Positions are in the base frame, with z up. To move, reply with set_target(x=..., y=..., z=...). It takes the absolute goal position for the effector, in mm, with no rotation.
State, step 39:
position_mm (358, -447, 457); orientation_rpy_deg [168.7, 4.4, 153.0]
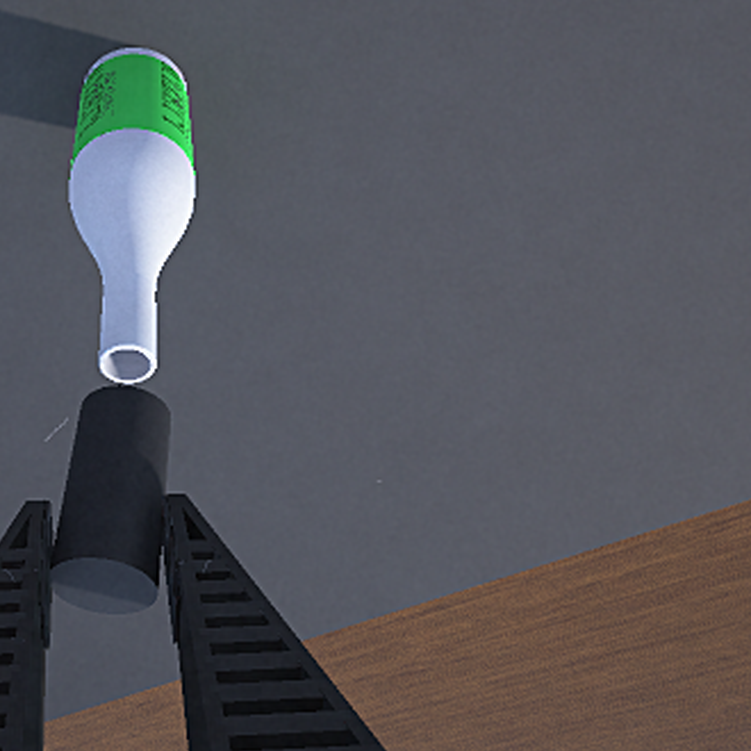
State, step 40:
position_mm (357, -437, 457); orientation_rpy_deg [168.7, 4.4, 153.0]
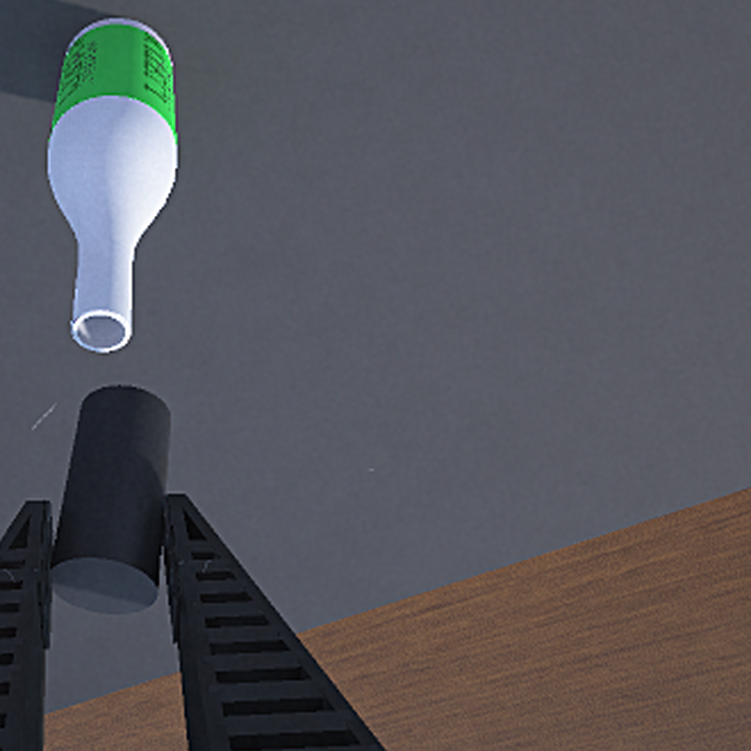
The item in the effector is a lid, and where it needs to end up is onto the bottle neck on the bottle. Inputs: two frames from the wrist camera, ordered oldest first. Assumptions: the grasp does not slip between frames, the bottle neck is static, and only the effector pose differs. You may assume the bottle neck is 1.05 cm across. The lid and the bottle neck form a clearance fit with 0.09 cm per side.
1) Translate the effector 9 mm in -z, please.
set_target(x=357, y=-437, z=448)

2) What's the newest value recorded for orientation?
[168.7, 4.4, 153.0]

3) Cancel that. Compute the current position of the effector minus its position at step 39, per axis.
(-1, 10, 0)
